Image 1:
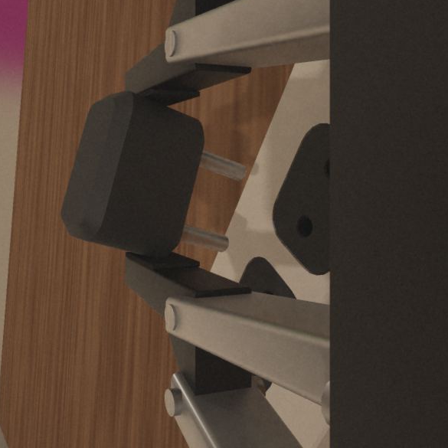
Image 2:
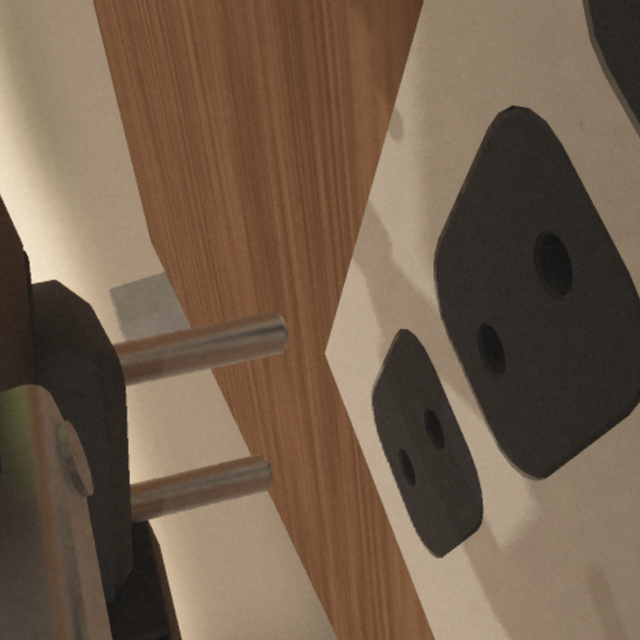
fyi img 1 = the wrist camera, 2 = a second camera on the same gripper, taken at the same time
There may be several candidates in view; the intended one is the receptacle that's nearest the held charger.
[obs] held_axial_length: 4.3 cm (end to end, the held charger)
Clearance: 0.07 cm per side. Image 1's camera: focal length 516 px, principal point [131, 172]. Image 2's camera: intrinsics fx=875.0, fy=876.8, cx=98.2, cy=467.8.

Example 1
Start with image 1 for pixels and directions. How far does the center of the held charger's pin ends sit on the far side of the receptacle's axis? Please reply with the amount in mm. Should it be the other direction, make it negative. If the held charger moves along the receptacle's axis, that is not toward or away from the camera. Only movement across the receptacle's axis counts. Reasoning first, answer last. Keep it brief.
Image 1: tip at [233, 208], receptacle at [318, 198]
Image 2: tip at [273, 406], receptacle at [518, 312]
Let g be the gap along the axis, d the offset away from image 1's camera, and s the offset downward in image 1
s ≈ 4.4 mm
In image 1 it looks 20.4 mm out along the axis: 0.74 g + 0.67 d - 0.01 s = 20.4
In image 2 it looks 2.0 mm across the axis (down is positive): -0.65 d + 0.76 s = 2.0
Solving: g = 25.8 mm, d = 2.1 mm
So: 2.1

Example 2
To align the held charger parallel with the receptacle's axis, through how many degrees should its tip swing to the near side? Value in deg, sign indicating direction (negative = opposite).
7

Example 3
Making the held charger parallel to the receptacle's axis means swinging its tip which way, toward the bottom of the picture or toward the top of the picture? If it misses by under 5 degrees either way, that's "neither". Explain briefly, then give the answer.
Tip at [233, 208]
30 mm back along its center line: [135, 176]
If it were straight, that would be at [125, 200]
The difference has a component of 24.8 px toward the top of the picture
At about 4.27 px/mm, that's 24.8 / 4.27 = 5.8 mm
Its tail end leans asin(5.8 / 30) = 11° that way, so its tip points toward the bottom of the picture
So: Up

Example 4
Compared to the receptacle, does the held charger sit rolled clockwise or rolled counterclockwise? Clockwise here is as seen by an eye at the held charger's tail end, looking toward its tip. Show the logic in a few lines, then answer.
Across its tip, its midline runs from [222, 252] to [243, 165]
Matched to the receptacle, that would run from [210, 243] to [257, 171]
So it's rolled about 29° counterclockwise
So: Counterclockwise

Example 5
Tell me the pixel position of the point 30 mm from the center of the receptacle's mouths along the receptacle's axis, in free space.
[224, 190]

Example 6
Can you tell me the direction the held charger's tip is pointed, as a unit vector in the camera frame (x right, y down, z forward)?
[0.84, 0.28, 0.46]

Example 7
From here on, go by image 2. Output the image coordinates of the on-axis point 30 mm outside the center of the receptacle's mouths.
[233, 399]

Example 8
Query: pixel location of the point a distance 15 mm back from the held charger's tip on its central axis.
[141, 435]

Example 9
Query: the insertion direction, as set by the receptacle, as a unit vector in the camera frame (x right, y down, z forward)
[0.96, -0.29, -0.05]

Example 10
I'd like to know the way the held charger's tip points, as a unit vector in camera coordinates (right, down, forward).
[0.96, -0.22, 0.17]

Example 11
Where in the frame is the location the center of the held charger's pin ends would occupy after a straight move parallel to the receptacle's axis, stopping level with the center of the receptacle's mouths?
[505, 336]

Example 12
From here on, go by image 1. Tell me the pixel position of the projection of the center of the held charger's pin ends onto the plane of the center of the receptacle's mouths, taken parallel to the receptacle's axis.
[311, 213]
